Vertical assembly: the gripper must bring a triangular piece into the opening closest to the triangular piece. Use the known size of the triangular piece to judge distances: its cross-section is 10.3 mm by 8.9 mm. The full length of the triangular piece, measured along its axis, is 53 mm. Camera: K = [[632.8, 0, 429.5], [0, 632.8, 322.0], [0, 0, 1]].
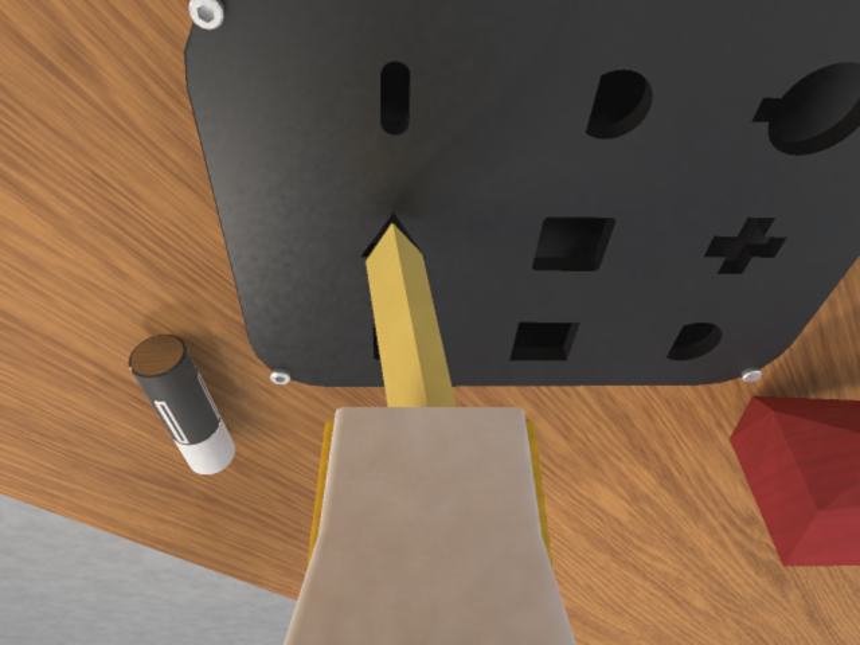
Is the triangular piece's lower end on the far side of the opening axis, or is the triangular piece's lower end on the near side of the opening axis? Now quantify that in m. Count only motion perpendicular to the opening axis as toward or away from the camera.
Near side, 0.0042 m
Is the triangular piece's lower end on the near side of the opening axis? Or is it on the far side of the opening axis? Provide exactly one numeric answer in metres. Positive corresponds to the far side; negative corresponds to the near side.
-0.0042
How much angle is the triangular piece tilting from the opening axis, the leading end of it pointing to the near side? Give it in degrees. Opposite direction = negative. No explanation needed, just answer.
5.5
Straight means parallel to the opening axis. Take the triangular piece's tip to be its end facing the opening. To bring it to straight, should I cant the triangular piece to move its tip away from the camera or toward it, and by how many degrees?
Tip away from the camera, 5.5°
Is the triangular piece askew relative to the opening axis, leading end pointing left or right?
Left
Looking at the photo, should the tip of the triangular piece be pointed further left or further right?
It should be pointed further right.
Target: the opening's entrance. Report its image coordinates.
[393, 243]
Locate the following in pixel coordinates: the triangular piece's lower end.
[393, 246]
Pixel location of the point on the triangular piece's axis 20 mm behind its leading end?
[411, 339]
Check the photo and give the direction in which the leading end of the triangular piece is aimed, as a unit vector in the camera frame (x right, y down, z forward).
[-0.17, -0.80, 0.57]
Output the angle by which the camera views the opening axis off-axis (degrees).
41.4°
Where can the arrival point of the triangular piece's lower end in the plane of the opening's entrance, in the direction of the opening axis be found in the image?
[393, 225]
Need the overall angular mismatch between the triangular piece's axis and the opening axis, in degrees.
9.2°
